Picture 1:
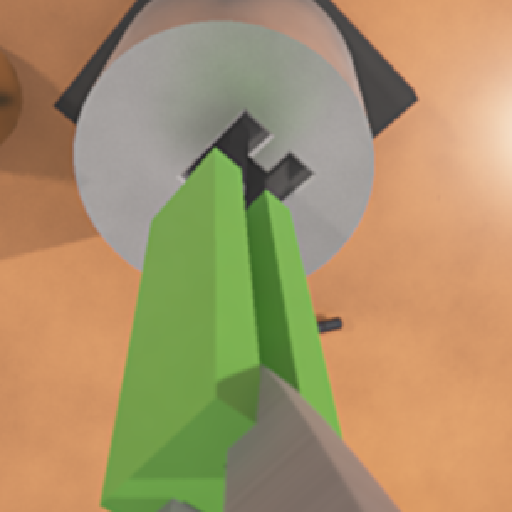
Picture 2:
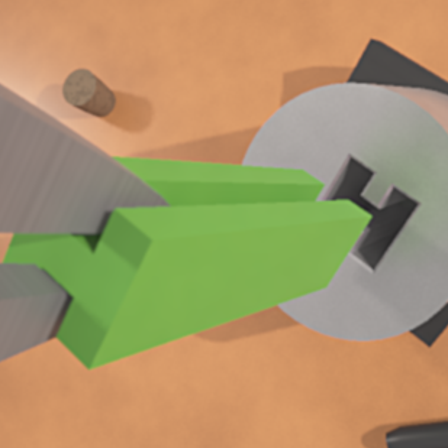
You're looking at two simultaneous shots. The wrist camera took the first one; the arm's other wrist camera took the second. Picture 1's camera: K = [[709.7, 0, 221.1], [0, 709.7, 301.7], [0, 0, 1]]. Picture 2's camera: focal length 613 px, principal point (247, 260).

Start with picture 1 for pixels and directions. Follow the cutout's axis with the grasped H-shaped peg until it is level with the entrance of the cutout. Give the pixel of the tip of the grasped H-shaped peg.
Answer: (225, 177)
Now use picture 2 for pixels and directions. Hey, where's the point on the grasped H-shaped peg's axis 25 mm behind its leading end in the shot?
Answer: (280, 233)
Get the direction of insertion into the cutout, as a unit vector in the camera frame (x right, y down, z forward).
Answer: [0.55, -0.20, 0.81]
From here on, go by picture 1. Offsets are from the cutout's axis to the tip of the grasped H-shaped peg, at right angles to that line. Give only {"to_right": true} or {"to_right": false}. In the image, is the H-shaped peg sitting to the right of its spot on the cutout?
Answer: {"to_right": false}
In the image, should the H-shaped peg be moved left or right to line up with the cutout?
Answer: Right
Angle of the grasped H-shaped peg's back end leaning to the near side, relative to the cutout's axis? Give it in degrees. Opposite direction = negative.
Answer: 6
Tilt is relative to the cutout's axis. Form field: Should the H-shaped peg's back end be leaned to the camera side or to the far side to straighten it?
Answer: The back end should be leaned 6° to the far side.
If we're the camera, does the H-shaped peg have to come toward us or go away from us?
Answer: toward us
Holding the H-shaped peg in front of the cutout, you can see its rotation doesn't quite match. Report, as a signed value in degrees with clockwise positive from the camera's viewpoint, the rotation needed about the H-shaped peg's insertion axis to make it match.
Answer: +2 degrees
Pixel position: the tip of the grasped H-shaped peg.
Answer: (220, 215)
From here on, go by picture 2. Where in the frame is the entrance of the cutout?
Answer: (361, 214)
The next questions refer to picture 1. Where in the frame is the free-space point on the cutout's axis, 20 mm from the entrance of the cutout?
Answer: (243, 207)
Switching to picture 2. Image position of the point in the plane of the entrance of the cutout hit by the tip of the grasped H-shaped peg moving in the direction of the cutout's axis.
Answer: (344, 218)
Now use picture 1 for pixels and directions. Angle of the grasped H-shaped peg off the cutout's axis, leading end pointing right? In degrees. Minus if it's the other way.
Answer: -4
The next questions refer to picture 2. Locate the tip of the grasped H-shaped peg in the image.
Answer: (314, 228)
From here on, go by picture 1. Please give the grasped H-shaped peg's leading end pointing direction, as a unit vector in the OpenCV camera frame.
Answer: [-0.01, -0.51, 0.86]
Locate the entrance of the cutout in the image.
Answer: (246, 176)
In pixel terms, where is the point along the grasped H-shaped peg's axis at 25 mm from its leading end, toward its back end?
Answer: (221, 254)
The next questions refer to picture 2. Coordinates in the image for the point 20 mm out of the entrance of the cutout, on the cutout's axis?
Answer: (337, 222)
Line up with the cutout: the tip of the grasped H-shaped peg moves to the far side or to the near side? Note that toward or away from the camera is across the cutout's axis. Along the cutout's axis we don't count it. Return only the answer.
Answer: near side
